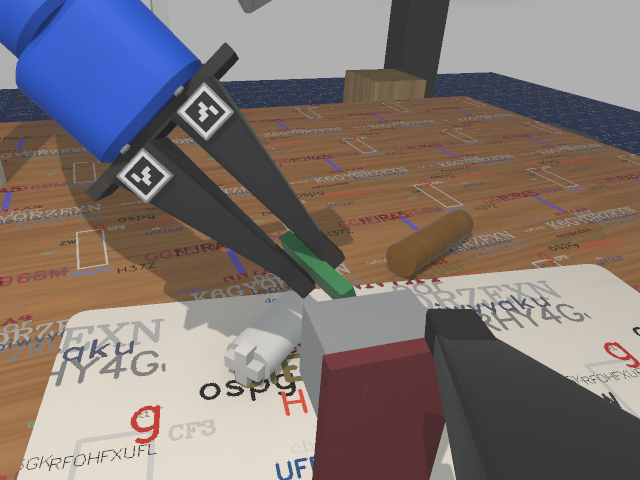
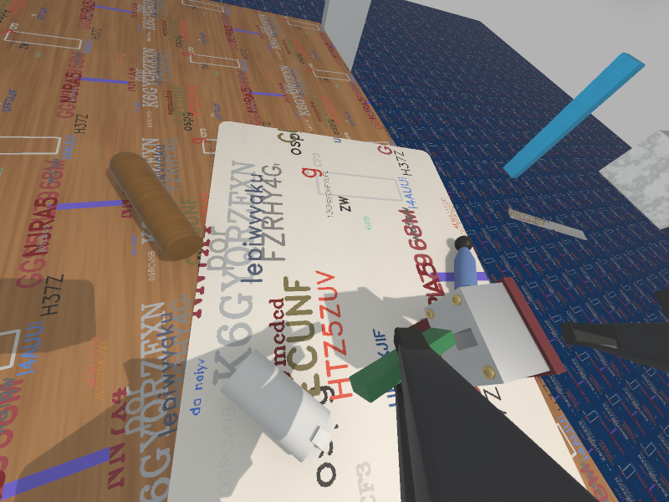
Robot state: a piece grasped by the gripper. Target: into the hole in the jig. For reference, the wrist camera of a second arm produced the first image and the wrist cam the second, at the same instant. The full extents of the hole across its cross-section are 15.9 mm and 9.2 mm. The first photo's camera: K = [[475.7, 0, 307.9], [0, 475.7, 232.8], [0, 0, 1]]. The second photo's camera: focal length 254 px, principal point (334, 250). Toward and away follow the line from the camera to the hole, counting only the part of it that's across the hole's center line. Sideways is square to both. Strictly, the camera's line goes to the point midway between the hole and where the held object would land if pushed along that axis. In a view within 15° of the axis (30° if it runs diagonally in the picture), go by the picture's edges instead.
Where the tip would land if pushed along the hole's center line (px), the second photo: (462, 331)
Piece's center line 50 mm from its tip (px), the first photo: (294, 249)
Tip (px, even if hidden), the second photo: (443, 334)

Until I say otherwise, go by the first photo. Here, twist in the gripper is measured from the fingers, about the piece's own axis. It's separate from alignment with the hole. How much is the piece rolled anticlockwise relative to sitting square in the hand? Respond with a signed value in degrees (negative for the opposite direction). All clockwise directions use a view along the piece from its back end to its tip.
22

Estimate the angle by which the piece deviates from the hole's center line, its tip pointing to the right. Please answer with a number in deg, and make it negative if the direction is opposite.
13

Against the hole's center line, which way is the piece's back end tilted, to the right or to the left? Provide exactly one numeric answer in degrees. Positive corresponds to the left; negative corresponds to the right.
13
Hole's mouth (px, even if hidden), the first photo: (352, 320)
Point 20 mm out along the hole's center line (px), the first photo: (336, 294)
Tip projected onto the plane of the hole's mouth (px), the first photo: (361, 317)
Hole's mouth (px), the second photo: (464, 339)

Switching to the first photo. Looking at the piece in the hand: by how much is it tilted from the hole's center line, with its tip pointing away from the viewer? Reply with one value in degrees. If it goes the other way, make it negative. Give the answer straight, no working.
9

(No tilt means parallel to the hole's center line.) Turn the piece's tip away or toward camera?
toward

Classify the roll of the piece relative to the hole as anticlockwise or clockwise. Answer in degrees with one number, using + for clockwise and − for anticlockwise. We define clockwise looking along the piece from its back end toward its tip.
23
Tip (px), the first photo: (350, 300)
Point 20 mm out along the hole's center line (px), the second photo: (434, 345)
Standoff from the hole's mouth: 13 mm
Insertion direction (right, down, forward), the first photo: [0.28, 0.47, -0.83]
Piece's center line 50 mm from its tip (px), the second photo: (372, 381)
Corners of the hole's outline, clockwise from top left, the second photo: (451, 334), (470, 327), (478, 345), (458, 350)
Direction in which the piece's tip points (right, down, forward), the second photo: [0.85, -0.27, 0.46]

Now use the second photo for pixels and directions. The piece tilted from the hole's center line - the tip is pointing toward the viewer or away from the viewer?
Away

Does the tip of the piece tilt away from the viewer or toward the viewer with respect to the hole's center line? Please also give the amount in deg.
Away, 3°
